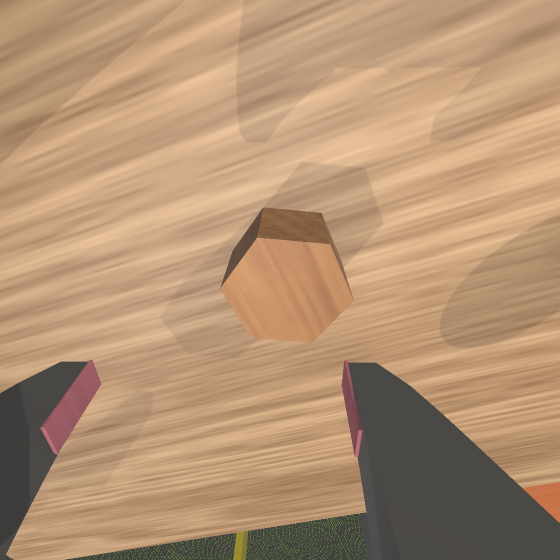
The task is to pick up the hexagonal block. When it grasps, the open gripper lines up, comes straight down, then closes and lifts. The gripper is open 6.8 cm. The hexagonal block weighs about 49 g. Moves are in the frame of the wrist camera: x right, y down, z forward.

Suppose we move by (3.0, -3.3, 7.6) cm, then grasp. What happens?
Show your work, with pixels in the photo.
Open fingertips: (238, 266) and (375, 265)
Their height above the table: 1.0 cm
Way in: a finger hits the hexagonal block at (230, 304).
Answer: A finger hits the hexagonal block on the way in.

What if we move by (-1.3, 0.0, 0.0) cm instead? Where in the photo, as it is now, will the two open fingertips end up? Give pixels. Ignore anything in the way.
(52, 371) and (296, 372)
